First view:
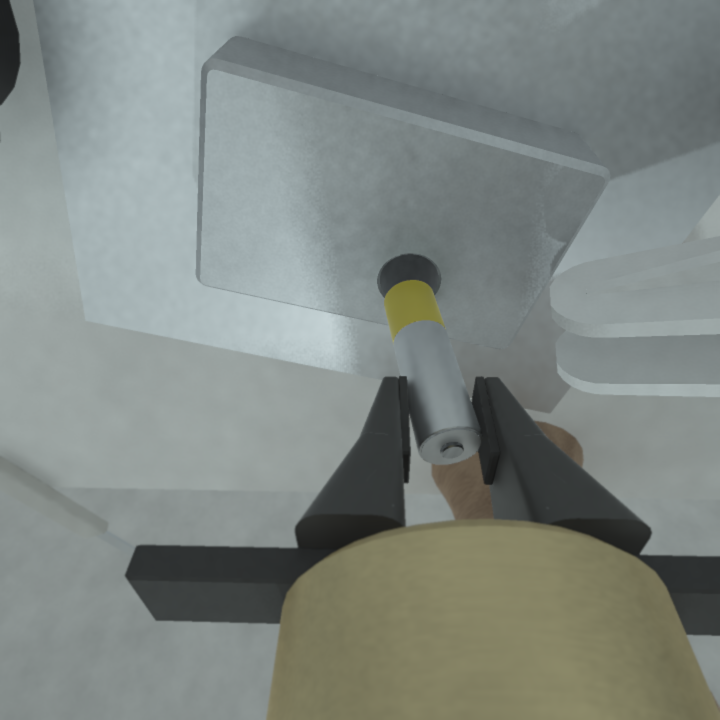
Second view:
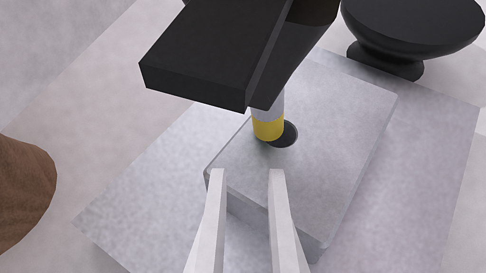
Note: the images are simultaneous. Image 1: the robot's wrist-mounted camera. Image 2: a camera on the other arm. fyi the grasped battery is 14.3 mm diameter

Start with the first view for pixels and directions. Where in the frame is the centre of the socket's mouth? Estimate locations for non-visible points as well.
(409, 281)
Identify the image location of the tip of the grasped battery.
(408, 299)
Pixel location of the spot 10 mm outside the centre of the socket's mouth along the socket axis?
(410, 302)
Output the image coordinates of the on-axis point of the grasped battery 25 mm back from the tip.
(427, 363)
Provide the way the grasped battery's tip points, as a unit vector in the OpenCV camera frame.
[-0.12, -0.72, 0.69]
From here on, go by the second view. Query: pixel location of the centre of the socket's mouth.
(279, 132)
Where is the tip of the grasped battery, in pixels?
(268, 128)
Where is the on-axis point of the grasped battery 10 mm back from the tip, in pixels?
(267, 116)
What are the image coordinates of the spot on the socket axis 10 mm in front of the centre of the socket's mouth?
(281, 119)
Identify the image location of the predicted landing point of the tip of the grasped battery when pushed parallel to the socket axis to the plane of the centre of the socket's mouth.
(268, 130)
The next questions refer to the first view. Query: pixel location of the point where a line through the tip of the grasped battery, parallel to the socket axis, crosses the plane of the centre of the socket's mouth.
(408, 297)
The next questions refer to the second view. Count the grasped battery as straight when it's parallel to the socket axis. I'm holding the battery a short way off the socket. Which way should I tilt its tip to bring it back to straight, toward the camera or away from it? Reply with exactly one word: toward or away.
toward
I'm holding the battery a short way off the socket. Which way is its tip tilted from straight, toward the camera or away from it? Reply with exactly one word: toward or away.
away
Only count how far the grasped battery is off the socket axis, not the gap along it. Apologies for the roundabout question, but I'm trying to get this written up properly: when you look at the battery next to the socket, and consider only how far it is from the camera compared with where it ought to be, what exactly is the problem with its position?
It's too far from the camera
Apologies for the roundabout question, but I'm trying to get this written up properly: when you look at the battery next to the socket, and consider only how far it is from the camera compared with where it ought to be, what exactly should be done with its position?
Move it closer to the camera
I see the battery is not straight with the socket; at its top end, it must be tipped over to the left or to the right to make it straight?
It must be tipped to the right.
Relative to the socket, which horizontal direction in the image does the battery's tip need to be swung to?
Left
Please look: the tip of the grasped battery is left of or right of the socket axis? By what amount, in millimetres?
5 mm left
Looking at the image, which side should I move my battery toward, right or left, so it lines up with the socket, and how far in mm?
Right, 5 mm
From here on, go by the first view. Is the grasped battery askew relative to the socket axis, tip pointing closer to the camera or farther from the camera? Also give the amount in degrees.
4° closer
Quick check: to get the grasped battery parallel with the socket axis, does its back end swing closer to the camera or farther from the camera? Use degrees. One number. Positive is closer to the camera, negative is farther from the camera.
4
